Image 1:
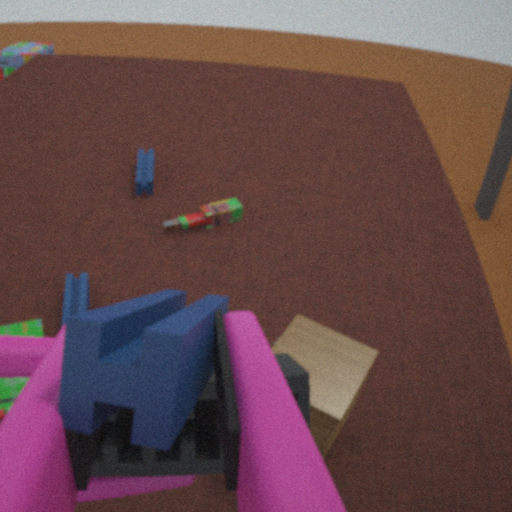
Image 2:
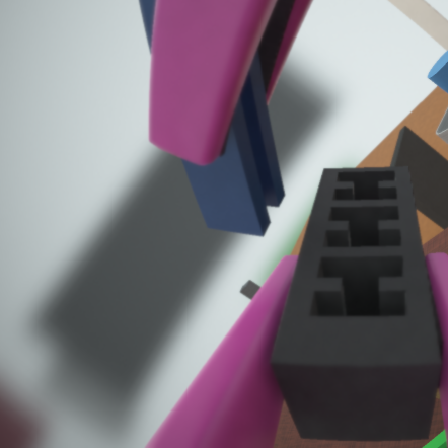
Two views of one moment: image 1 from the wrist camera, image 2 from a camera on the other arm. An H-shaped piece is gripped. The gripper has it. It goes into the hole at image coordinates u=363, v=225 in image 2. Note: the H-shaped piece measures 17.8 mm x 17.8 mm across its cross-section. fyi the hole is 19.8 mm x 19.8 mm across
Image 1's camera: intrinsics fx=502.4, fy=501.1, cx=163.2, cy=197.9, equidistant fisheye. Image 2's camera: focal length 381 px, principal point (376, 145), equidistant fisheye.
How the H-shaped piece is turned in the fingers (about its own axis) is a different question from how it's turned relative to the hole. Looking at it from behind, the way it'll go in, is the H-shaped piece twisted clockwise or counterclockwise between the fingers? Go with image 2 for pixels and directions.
clockwise
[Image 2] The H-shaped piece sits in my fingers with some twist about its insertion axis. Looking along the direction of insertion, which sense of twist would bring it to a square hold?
Counterclockwise
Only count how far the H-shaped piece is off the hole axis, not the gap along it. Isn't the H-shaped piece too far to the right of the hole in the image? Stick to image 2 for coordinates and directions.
No
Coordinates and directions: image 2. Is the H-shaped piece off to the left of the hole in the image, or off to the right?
It's off to the left.
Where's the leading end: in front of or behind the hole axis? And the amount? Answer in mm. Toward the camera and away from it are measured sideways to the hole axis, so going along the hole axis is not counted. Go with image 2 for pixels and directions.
11 mm behind
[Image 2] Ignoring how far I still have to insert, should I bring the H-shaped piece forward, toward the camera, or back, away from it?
I should bring it forward.
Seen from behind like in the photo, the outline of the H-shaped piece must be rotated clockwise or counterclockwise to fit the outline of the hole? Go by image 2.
counterclockwise
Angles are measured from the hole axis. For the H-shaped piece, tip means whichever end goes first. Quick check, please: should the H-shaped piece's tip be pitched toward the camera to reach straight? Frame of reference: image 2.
Yes
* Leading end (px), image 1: (194, 323)
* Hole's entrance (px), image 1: (187, 431)
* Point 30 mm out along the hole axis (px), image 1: (187, 471)
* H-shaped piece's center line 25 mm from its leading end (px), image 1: (177, 337)
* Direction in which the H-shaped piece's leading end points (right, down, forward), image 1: [0.22, 0.12, 0.97]
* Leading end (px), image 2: (247, 211)
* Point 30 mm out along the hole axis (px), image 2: (358, 119)
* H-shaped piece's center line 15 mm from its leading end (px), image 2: (234, 168)
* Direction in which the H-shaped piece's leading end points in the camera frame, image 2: [0.03, 0.85, 0.53]
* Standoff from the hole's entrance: 2 mm
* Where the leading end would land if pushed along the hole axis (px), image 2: (248, 218)
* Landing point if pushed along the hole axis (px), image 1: (194, 322)
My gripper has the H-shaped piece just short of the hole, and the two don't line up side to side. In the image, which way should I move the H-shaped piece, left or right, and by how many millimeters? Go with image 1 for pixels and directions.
Left, 2 mm
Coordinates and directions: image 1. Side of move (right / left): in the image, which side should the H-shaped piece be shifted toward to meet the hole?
Left
